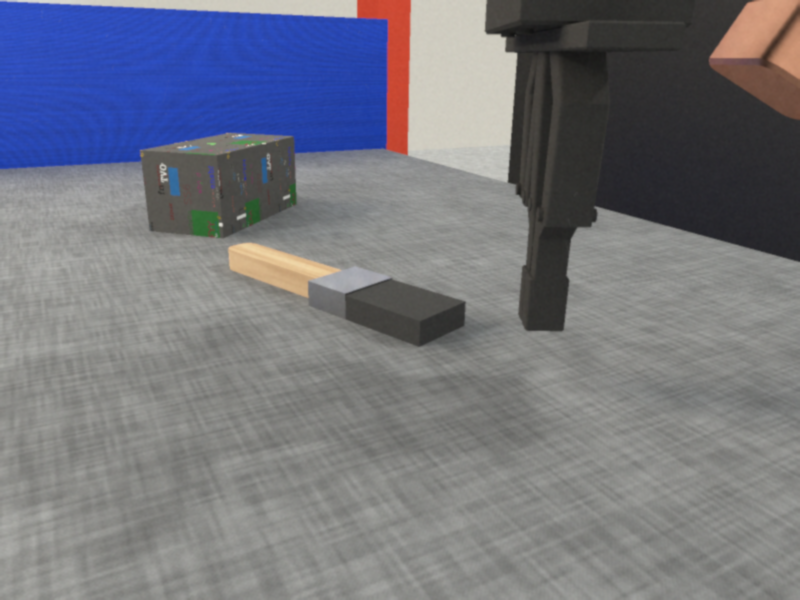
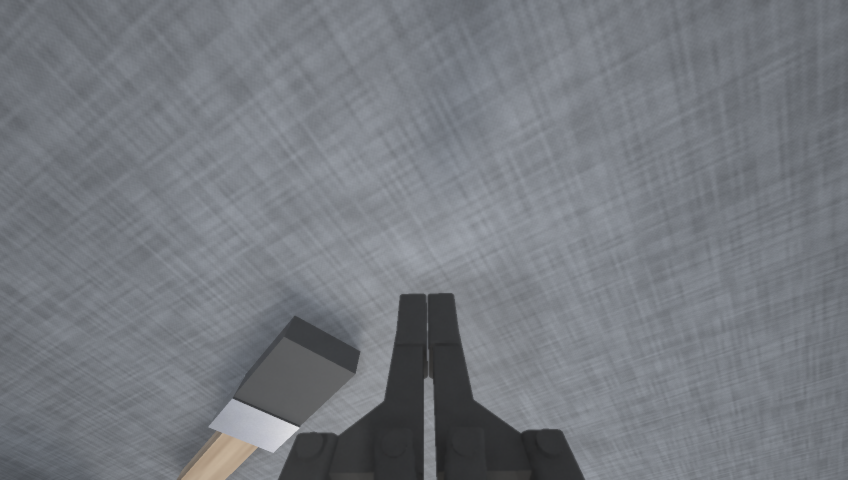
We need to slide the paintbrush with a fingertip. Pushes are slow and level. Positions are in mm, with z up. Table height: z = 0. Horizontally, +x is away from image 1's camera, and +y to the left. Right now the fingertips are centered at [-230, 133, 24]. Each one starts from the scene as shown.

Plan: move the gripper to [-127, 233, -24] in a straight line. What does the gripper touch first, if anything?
The paintbrush

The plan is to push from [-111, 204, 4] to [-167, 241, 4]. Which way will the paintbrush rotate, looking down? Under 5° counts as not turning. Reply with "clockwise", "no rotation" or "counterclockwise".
counterclockwise
